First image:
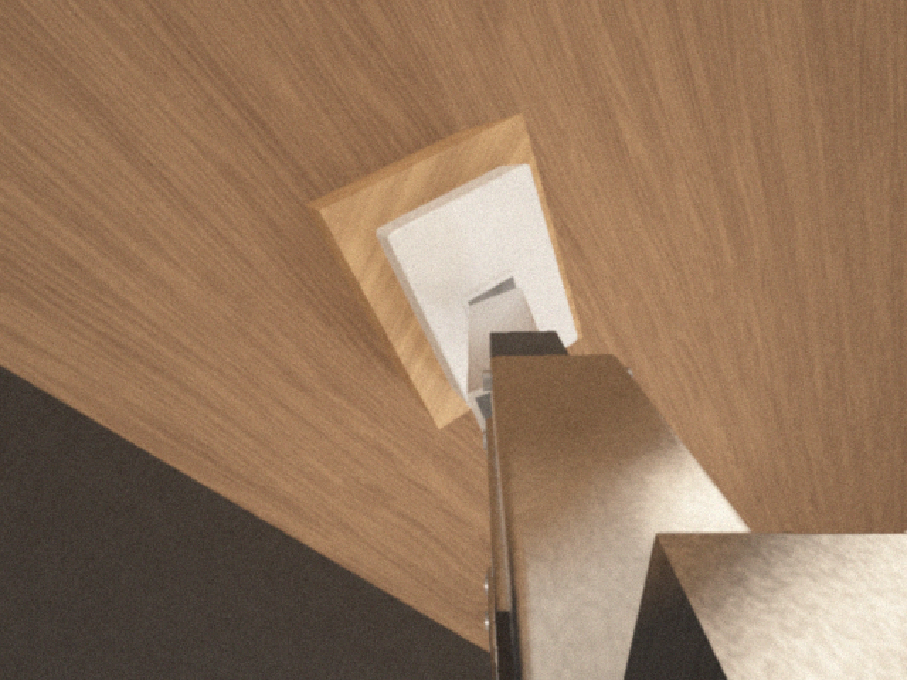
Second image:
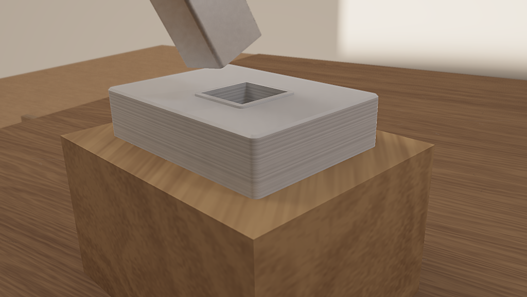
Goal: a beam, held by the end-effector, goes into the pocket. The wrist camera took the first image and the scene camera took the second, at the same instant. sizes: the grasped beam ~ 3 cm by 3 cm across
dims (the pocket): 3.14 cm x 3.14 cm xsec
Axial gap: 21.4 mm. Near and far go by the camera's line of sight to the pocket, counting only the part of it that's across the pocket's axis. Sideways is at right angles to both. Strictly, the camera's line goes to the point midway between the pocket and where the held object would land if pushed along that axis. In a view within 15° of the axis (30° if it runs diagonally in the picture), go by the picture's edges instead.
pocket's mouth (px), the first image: [499, 311]
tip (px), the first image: [503, 321]
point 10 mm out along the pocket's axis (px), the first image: [507, 316]
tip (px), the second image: [223, 50]
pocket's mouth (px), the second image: [244, 92]
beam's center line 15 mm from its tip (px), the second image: [209, 23]
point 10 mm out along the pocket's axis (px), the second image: [243, 72]
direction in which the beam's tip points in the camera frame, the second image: [0.40, 0.76, 0.52]
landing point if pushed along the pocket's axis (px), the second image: [225, 93]
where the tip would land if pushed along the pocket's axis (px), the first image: [485, 311]

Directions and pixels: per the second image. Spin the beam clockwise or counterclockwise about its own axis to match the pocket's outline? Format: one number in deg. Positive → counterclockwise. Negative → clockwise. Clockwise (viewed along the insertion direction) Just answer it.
0

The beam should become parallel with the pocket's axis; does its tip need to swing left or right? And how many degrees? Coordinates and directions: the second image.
23° left

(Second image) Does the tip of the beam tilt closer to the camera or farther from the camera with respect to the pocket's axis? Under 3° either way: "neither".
farther

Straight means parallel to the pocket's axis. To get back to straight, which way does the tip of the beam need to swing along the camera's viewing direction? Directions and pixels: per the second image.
Toward the camera

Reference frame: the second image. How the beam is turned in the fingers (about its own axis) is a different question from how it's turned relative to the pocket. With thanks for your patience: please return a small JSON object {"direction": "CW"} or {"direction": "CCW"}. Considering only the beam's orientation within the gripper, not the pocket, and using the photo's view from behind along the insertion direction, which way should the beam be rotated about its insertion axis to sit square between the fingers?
{"direction": "CW"}

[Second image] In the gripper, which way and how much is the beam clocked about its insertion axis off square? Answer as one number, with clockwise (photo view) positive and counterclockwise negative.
-21°

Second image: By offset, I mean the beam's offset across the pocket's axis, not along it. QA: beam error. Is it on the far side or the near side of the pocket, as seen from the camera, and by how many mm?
Near side, 1 mm

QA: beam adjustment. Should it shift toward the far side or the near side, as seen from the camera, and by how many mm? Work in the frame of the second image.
Far side, 1 mm
